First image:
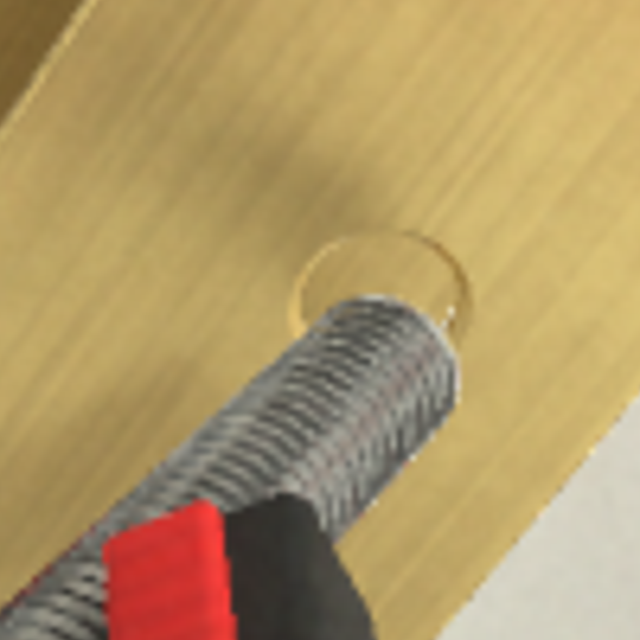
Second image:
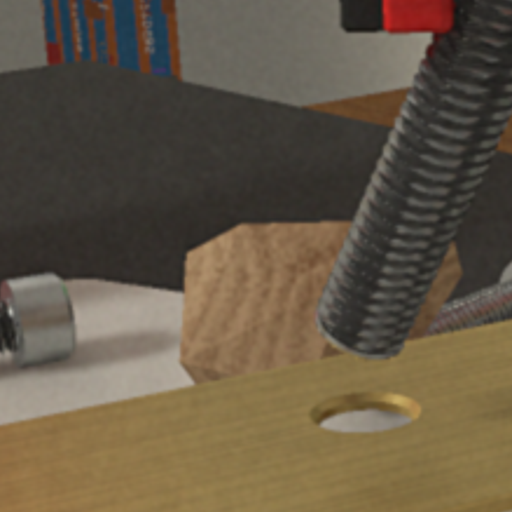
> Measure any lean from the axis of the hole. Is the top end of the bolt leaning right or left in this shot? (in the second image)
Right.

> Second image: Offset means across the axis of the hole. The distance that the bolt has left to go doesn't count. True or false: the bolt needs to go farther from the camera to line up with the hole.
True

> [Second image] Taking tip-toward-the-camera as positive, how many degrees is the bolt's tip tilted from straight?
-20 degrees
